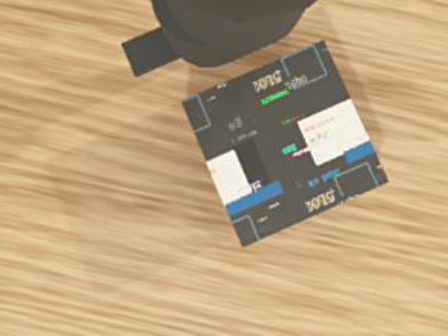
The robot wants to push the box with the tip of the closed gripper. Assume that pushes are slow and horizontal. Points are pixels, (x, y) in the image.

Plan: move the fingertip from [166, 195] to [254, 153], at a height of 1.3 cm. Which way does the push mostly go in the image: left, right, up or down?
right

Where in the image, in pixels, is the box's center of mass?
[279, 141]

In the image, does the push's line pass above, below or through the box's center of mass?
Through it

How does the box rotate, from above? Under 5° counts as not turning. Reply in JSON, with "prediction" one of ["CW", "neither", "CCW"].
{"prediction": "neither"}
